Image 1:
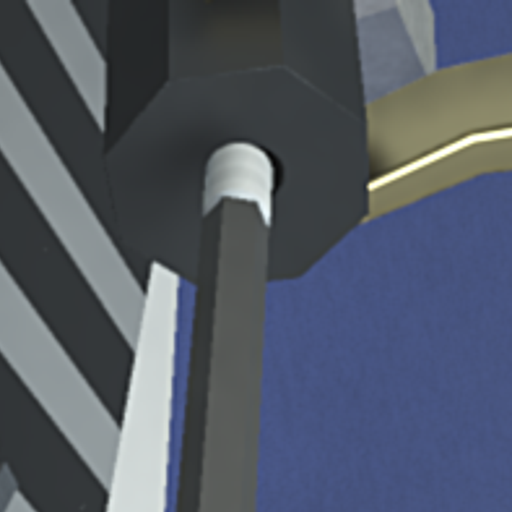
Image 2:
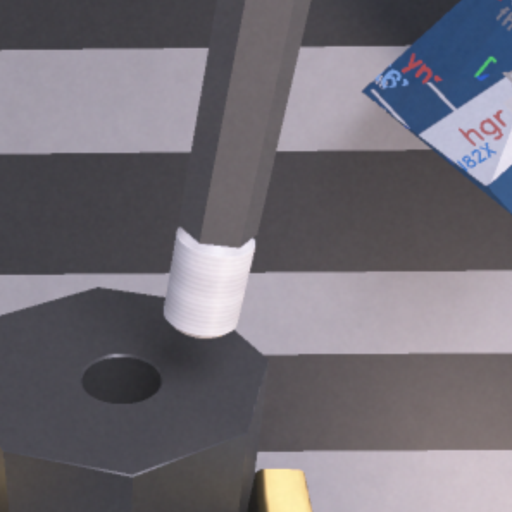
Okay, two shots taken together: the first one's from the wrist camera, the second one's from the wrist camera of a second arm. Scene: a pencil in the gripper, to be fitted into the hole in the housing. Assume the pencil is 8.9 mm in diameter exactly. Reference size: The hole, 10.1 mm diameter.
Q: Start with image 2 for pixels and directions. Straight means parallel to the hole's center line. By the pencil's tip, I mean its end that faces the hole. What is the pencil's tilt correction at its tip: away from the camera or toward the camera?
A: The tip needs 2° away from the camera.
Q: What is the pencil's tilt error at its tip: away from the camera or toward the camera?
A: The tip is off by 2° toward the camera.
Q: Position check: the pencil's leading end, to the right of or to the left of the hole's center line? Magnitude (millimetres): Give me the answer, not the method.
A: right, 9.3 mm
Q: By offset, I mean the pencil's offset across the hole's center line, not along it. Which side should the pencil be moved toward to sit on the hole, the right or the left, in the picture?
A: left
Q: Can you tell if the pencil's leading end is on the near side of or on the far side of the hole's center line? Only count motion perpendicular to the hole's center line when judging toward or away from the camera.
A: near side
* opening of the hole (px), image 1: (248, 176)
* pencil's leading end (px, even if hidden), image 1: (239, 169)
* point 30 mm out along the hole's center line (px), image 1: (255, 325)
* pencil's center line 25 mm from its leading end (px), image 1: (231, 284)
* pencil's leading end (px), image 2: (199, 322)
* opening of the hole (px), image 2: (121, 378)
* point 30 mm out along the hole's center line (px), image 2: (122, 155)
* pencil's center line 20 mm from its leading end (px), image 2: (230, 164)
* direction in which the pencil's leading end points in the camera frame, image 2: [-0.10, 0.78, 0.62]
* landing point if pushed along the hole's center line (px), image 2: (194, 387)
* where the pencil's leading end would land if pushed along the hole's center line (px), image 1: (237, 122)
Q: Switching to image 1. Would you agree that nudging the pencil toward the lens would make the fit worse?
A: Yes
